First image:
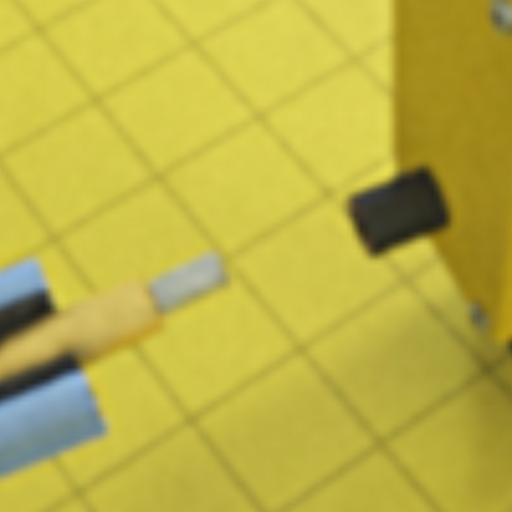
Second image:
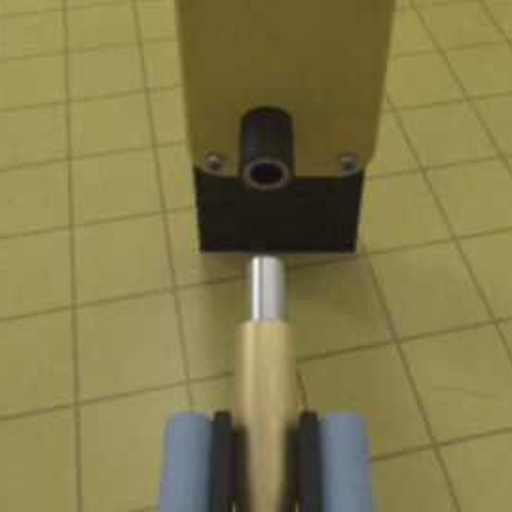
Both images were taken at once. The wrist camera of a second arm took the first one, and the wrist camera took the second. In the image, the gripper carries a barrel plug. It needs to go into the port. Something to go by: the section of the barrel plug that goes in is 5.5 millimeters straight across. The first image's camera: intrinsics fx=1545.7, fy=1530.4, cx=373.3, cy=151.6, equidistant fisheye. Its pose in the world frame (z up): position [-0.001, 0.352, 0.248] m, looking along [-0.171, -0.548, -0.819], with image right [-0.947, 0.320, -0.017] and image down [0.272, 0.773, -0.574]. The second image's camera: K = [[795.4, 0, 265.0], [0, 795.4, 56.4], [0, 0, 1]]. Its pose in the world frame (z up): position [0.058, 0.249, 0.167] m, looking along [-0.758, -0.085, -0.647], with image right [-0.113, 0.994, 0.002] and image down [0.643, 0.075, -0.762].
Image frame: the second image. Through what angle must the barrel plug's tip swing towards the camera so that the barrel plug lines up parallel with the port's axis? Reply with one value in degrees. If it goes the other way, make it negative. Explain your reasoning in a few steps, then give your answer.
Tip at [265, 260]
30 mm back along its center line: [265, 478]
If it were straight, that would be at [265, 466]
The difference has a component of 14.5 px away from the camera
At about 3.4 px/mm, that's 14.5 / 3.4 = 4.3 mm
Its back end leans asin(4.3 / 30) = 8° that way, so its tip points towards the camera
Final answer: -8
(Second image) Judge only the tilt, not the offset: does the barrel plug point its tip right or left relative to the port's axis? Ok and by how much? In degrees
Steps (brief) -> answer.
Tip at [265, 260]
30 mm back along its center line: [265, 478]
If it were straight, that would be at [265, 466]
The difference has a component of 0.4 px left
At about 8.01 px/mm, that's 0.4 / 8.01 = 0.0 mm
Its back end leans asin(0.0 / 30) = 0° that way
Final answer: 0°
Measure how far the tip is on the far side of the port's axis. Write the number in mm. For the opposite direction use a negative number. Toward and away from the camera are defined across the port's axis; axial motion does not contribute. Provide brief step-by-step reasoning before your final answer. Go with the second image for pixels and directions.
The second image: tip at [265, 260], port at [266, 174]
The first image: tip at [224, 266], port at [359, 227]
Let g be the gap along the axis, d the offset away from the second image's camera, and s the offset to the right in the second image
s ≈ -0.1 mm
In the second image it looks 13.0 mm out along the axis: 0.75 g + 0.66 d = 13.0
In the first image it looks 19.4 mm out along the axis: 0.98 g + 0.18 d - 0.1 s = 19.4
Solving: g = 20.4 mm, d = -3.5 mm
Final answer: -3.5
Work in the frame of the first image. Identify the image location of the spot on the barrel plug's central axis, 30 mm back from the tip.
[30, 360]
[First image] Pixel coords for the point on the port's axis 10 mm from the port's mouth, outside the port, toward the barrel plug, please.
[295, 253]
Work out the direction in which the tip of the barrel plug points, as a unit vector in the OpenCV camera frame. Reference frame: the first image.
[0.89, -0.43, 0.11]
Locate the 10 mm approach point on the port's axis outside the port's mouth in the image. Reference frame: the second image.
[266, 220]
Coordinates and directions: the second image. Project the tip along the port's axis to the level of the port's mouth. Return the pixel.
[265, 160]
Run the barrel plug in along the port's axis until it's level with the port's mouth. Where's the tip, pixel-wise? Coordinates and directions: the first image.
[358, 213]
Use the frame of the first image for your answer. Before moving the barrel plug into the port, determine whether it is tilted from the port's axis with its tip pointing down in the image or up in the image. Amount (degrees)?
Up, 4°
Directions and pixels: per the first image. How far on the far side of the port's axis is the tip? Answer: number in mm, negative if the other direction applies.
-2.9
